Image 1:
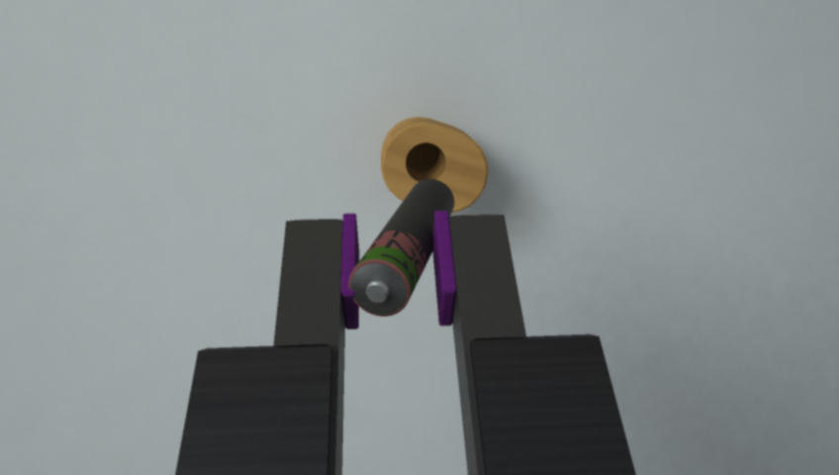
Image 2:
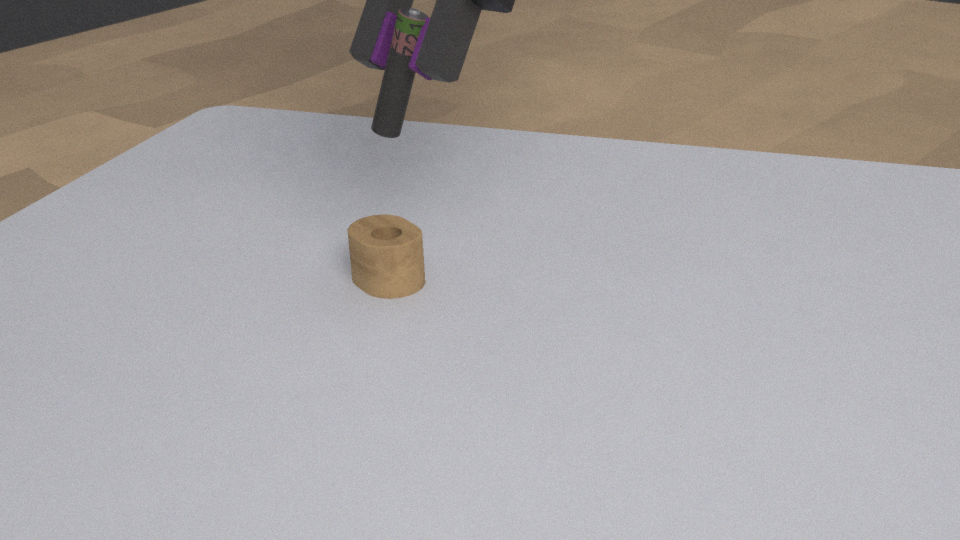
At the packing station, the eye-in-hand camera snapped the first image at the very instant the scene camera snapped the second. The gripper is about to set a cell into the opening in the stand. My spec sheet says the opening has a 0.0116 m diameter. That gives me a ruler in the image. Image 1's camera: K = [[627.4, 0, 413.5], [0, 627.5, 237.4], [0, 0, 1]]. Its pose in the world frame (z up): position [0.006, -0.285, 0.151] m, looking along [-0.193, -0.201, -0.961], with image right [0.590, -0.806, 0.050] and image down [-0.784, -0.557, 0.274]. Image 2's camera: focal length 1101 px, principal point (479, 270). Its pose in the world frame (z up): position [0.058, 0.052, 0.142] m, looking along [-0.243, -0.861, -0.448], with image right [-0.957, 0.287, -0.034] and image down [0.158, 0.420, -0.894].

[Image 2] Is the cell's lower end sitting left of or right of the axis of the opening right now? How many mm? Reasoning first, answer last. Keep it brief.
Tip at (385, 131), opening at (386, 233)
Gap along the axis ≈ 38.7 mm
Pushed straight in, it lands at (393, 231)
Its miss has a component of 6.7 px right
Scale that way ≈ 2.73 px/mm
Offset = 6.7 / 2.73 = 2.5 mm
=> 2.5 mm right
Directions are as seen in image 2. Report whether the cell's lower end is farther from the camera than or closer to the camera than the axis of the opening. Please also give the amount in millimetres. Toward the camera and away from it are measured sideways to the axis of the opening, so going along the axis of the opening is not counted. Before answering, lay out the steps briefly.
Tip at (385, 131), opening at (386, 233)
Gap along the axis ≈ 38.7 mm
Pushed straight in, it lands at (393, 231)
Its miss has a component of 1.0 px farther from the camera
Scale that way ≈ 1.12 px/mm
Offset = 1.0 / 1.12 = 0.9 mm
=> 0.9 mm farther
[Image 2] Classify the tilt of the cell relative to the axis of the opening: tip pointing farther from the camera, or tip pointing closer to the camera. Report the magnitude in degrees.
6° farther
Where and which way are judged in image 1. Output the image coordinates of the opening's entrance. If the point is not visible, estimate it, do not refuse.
(425, 162)
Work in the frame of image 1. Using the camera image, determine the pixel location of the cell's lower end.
(431, 200)
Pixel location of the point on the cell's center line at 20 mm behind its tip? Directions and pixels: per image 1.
(411, 234)
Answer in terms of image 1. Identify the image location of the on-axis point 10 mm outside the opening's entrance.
(428, 168)
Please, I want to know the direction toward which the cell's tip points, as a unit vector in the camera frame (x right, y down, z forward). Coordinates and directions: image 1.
[0.22, -0.38, 0.90]
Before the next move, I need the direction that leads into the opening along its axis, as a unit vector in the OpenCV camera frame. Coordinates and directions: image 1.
[-0.05, -0.27, 0.96]
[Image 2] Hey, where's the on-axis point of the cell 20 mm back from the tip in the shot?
(398, 79)
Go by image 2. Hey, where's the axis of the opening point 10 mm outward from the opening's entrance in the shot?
(384, 208)
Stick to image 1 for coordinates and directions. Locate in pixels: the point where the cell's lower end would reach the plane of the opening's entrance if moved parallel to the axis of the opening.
(421, 171)
